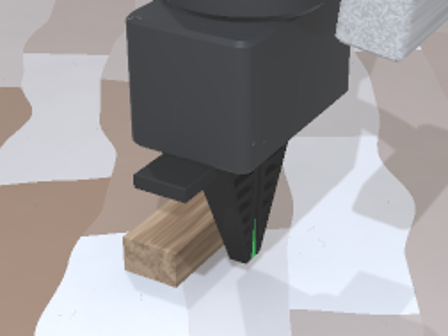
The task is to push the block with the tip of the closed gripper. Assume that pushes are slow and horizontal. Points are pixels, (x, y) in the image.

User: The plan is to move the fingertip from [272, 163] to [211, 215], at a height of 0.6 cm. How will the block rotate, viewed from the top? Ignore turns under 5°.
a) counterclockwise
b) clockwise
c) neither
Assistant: c
